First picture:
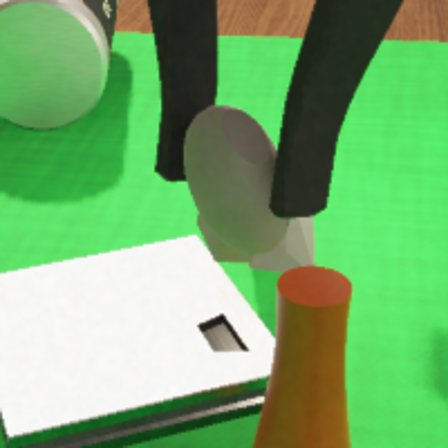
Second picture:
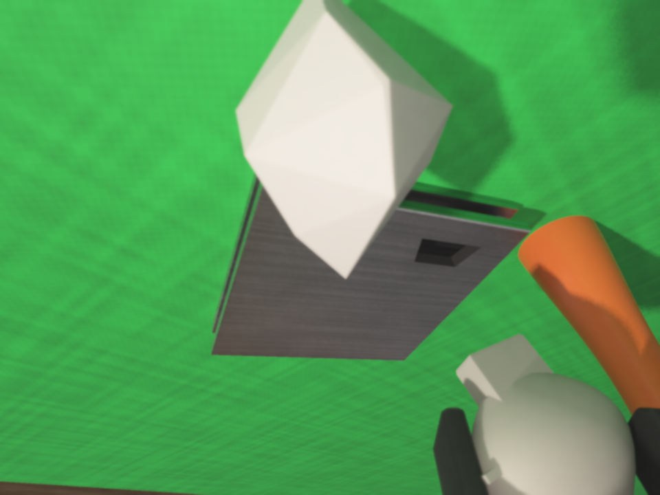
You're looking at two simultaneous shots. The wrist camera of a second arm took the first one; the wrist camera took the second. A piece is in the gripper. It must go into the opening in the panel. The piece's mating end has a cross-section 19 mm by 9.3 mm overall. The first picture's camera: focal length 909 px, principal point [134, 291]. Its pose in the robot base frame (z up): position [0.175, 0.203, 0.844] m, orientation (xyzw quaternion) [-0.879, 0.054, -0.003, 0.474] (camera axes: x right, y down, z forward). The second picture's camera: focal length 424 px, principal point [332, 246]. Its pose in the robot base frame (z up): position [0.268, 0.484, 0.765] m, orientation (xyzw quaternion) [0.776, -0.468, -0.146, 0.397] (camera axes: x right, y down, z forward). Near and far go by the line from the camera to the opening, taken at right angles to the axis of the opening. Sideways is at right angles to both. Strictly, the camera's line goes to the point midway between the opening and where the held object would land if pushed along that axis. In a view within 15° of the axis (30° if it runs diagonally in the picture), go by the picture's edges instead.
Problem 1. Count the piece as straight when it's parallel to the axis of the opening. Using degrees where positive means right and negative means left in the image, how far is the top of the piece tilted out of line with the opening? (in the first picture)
8°

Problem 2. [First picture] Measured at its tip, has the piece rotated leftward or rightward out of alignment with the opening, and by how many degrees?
Leftward, 8°

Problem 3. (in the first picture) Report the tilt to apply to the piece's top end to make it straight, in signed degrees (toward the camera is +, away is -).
-18°

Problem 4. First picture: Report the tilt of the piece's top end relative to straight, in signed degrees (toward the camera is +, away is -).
+18°
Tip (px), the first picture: [221, 240]
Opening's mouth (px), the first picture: [220, 334]
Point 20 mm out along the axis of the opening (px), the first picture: [221, 273]
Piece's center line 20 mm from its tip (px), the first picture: [234, 184]
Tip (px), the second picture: [484, 353]
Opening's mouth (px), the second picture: [443, 254]
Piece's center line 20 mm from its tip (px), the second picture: [545, 436]
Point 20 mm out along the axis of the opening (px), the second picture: [468, 315]
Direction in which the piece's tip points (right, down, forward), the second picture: [-0.46, -0.74, 0.50]
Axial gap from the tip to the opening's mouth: 30.1 mm
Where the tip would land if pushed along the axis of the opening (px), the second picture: [443, 253]
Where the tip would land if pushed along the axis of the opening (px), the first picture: [220, 335]

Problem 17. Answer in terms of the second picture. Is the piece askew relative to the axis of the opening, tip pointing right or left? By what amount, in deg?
15° left

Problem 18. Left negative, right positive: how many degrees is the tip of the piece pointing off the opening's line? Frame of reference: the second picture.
-15°
